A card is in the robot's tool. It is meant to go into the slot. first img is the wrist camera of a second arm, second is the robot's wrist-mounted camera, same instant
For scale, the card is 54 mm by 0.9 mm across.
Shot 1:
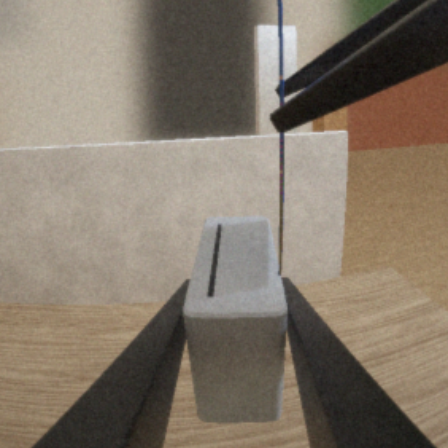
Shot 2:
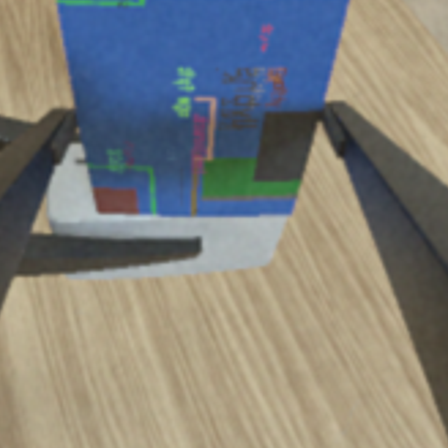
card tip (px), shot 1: x=281, y=235
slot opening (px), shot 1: x=215, y=253
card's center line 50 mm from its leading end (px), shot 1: x=282, y=92
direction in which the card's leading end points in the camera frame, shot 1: [0.02, 0.98, 0.17]
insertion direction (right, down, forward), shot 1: [0.02, 0.99, 0.14]
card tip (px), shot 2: x=194, y=216
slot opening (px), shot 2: x=165, y=157
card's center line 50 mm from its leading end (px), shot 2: x=198, y=112
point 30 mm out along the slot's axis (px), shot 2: x=168, y=98
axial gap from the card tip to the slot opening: 3.8 mm
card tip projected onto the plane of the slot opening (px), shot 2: x=193, y=222
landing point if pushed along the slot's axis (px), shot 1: x=281, y=244

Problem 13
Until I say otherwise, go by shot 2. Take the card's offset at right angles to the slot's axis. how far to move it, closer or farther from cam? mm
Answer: farther, 21.9 mm

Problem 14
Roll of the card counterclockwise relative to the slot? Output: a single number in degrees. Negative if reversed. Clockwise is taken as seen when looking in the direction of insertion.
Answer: -7

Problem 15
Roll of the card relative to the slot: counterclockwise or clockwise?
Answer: clockwise

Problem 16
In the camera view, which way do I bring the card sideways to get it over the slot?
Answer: To the left

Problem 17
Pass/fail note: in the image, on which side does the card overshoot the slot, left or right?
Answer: Right

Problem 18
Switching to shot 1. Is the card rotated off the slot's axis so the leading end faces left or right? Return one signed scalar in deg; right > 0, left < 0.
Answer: 0

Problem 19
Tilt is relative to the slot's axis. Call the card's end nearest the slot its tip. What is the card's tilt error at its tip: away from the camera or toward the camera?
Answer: The tip is off by 2° away from the camera.

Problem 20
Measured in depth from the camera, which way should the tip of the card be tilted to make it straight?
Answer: Toward the camera
